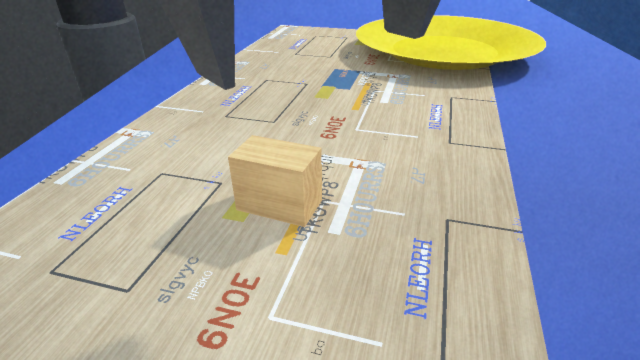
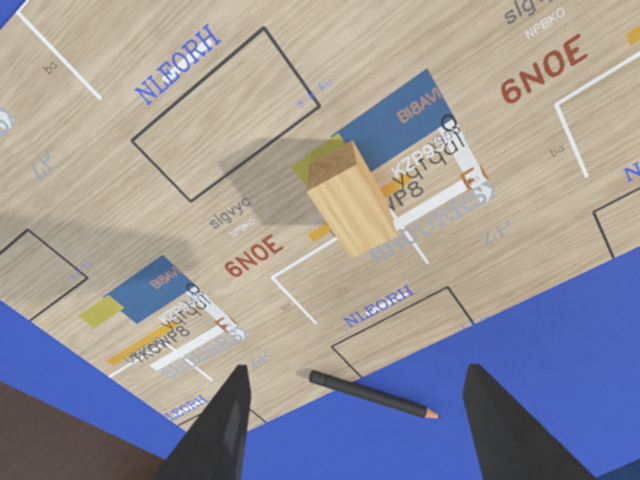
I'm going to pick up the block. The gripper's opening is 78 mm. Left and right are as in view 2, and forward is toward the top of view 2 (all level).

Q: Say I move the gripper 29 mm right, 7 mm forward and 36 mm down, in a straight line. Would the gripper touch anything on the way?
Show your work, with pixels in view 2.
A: Path of the gripper's tip: (356, 379) to (419, 301)
Height above the table: 87 mm to 51 mm
Nothing is in the way.
Answer: No

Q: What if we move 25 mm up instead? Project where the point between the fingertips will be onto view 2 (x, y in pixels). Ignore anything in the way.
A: (362, 442)
